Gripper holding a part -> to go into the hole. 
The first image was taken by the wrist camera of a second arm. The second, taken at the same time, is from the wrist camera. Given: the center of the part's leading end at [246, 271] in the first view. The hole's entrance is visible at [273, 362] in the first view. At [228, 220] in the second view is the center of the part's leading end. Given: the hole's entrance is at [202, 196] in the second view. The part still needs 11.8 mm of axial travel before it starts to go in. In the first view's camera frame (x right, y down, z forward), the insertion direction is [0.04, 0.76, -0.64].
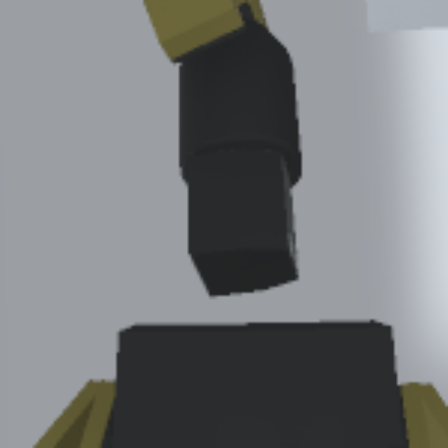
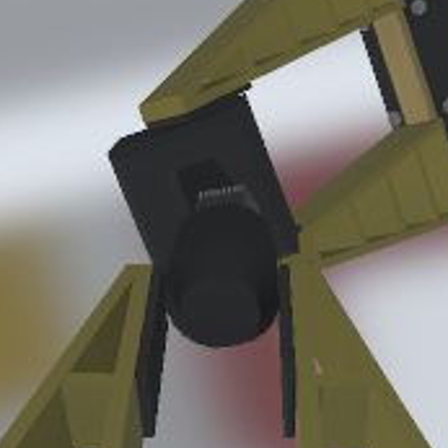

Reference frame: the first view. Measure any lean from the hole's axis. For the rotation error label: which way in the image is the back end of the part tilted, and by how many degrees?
Left, 2°

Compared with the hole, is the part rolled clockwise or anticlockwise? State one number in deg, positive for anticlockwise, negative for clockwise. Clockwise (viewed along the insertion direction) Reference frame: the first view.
-9

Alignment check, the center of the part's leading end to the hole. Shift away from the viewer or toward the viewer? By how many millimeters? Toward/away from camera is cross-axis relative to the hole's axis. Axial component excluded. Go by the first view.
5 mm away

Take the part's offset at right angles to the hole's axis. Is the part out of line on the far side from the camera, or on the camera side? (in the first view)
On the camera side, 5 mm.
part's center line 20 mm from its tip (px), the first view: [240, 154]
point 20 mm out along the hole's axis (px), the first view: [270, 238]
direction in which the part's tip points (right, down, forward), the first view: [0.08, 0.76, -0.64]
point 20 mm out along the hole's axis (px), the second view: [195, 225]
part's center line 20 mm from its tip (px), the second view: [224, 257]
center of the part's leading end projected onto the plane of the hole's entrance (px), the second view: [230, 203]
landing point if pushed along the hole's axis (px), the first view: [247, 348]
